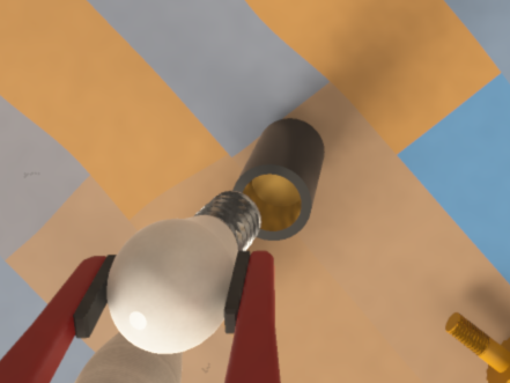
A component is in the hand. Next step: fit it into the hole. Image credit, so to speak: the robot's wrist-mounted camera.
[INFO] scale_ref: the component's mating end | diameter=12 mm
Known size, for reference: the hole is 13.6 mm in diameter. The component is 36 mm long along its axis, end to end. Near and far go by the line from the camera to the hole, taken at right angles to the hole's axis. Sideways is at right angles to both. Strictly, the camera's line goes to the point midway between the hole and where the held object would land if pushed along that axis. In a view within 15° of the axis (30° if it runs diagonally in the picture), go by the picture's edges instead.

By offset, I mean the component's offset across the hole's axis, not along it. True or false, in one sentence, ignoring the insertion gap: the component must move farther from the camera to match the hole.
True, it must move farther from the camera.
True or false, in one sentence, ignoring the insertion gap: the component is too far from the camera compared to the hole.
False, it is not too far from the camera.
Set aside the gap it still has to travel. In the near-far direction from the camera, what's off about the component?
It's too near the camera.
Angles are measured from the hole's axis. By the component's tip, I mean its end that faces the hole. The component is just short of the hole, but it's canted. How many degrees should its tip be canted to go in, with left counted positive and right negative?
+11°
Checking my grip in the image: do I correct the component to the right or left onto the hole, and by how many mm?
Right, 5.9 mm
